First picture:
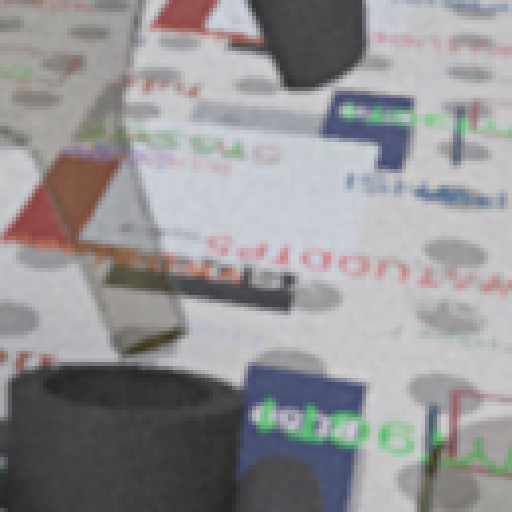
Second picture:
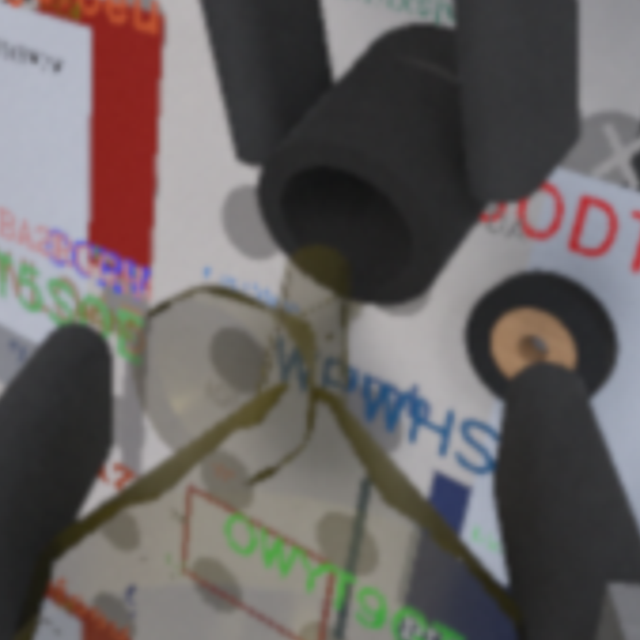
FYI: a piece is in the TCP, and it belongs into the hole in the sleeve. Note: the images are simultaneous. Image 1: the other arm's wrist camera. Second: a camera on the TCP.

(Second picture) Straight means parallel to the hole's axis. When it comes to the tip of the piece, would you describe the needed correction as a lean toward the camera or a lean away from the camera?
Toward
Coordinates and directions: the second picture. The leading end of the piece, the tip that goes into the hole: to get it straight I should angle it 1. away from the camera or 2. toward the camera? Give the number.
2
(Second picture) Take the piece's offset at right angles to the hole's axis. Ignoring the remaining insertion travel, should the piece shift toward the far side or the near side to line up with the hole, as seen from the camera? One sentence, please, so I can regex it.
It should shift toward the near side.
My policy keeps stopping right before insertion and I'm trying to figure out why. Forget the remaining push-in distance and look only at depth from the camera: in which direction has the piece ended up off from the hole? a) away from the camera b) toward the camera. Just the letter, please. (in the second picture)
a
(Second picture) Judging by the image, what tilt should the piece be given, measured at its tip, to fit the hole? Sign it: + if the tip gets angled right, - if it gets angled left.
20.7°
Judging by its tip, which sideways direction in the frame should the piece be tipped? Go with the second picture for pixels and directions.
Right
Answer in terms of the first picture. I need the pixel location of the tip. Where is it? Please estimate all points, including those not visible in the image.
(154, 345)
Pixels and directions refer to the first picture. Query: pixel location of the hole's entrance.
(125, 387)
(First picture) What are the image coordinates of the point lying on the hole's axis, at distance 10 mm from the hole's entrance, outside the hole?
(131, 308)
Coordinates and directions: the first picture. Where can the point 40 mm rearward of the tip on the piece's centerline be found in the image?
(39, 39)
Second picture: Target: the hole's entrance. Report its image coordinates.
(345, 227)
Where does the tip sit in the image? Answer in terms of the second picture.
(318, 270)
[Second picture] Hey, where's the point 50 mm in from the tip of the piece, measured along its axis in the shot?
(282, 554)
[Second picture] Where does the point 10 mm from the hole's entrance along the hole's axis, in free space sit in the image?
(310, 270)
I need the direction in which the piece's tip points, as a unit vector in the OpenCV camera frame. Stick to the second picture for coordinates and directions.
[0.17, -0.74, 0.66]
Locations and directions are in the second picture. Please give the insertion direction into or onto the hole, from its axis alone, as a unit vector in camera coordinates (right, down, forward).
[0.56, -0.67, 0.48]
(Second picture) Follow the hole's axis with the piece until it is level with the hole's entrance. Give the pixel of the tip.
(333, 250)
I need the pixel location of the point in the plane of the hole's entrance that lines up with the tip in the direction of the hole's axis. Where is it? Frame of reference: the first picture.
(151, 380)
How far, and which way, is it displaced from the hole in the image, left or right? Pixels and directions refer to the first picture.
3.2 mm right
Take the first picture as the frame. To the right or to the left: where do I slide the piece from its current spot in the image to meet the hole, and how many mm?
To the left, 3.2 mm
